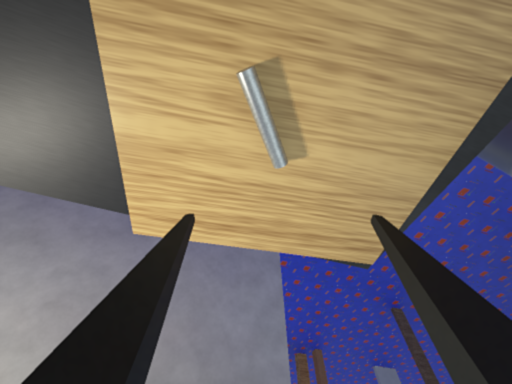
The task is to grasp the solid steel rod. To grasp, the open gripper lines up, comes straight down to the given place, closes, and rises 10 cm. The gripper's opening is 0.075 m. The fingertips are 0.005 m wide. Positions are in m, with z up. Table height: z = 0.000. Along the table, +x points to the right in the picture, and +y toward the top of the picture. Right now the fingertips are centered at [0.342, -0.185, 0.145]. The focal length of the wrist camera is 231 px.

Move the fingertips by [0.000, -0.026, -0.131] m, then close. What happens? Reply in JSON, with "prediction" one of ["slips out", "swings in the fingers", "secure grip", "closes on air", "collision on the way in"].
{"prediction": "slips out"}

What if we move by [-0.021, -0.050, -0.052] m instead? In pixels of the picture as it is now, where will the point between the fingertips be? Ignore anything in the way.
[244, 221]

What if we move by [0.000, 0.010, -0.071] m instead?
[274, 132]

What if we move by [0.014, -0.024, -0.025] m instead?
[300, 219]

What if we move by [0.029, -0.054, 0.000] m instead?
[327, 290]

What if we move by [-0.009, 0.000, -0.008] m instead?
[261, 204]

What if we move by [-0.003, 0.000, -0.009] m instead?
[273, 204]

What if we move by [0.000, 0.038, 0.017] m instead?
[296, 153]

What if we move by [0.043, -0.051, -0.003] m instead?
[352, 282]
